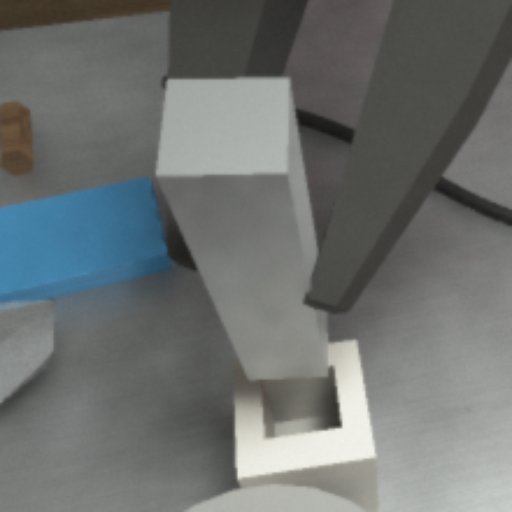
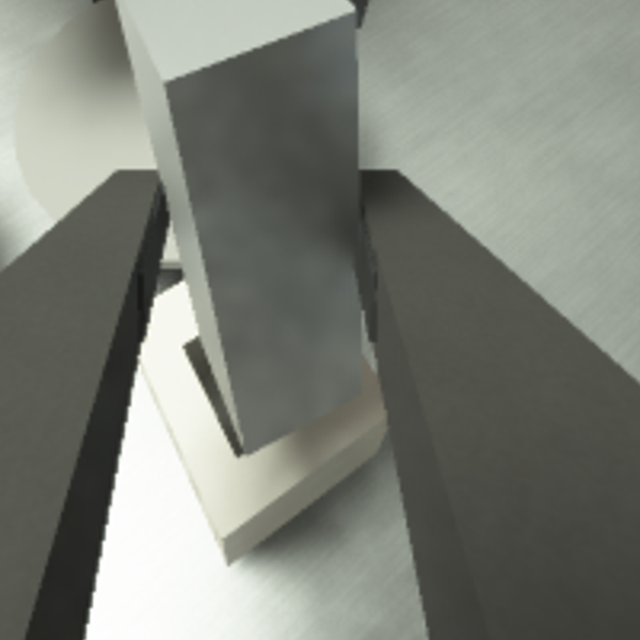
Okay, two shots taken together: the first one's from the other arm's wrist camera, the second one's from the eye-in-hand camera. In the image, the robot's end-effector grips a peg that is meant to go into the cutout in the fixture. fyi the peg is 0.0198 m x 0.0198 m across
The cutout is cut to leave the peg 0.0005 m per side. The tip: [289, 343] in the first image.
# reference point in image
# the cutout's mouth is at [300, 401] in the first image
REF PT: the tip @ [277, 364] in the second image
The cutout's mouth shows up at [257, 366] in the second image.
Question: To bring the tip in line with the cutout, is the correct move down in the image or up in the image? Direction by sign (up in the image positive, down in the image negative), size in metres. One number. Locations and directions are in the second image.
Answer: 0.005
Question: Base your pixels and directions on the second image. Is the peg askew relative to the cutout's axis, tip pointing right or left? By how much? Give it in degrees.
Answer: 5° right
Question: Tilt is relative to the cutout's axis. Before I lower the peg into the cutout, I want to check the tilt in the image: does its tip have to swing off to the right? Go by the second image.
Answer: No
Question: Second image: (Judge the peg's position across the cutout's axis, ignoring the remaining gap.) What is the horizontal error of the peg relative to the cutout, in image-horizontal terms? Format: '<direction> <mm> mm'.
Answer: right 3 mm
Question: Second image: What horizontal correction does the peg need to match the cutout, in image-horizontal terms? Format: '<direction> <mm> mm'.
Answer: left 3 mm
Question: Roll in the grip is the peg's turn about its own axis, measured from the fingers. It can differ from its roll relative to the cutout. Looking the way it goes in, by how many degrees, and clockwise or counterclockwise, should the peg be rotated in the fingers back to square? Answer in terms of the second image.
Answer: It should be rotated 24° clockwise back to square.
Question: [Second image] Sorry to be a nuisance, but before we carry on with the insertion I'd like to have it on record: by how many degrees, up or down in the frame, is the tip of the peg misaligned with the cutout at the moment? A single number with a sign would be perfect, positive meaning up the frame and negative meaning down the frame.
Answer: -10°
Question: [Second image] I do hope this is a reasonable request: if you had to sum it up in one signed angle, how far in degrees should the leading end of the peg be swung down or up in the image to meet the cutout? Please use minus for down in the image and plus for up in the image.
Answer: +10°
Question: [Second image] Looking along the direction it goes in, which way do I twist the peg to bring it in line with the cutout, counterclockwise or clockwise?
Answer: Twist it 7° counterclockwise.
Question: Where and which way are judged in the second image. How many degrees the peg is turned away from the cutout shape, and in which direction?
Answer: 7° clockwise
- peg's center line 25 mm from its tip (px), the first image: [274, 294]
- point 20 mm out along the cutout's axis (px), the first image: [291, 358]
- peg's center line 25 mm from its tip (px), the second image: [265, 277]
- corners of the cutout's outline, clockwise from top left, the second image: [181, 345], [275, 286], [336, 388], [236, 459]
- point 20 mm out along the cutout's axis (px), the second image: [257, 328]
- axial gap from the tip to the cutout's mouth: 0.019 m
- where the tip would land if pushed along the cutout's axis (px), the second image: [275, 397]
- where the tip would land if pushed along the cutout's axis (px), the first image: [297, 383]
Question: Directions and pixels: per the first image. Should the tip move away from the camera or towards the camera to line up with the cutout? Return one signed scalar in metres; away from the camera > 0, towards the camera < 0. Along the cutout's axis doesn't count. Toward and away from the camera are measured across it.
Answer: -0.006
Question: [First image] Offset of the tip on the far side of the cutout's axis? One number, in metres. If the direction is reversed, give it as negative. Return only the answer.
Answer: 0.006
